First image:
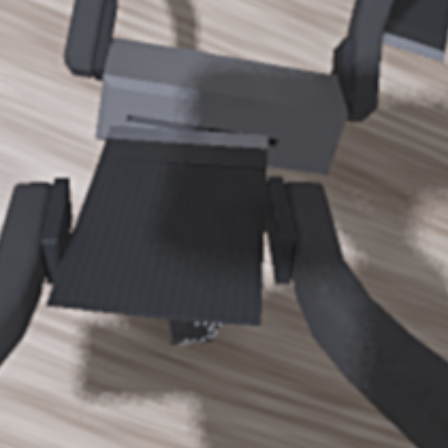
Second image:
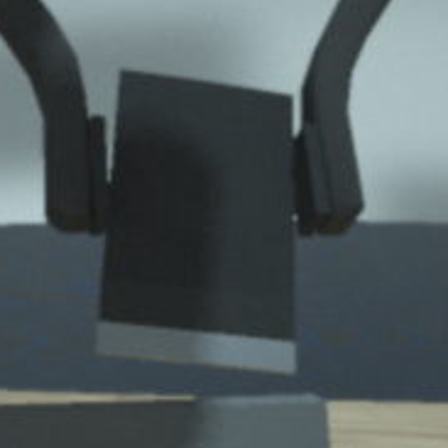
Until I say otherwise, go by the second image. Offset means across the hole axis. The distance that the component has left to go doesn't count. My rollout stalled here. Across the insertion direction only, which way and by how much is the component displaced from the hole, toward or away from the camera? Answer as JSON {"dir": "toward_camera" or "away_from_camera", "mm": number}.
{"dir": "toward_camera", "mm": 3}
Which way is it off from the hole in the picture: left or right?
Right
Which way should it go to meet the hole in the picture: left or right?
Left
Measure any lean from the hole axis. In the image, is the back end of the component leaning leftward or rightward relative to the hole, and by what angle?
Rightward, 5°
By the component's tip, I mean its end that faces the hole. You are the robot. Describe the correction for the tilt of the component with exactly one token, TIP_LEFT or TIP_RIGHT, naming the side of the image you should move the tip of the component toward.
TIP_RIGHT
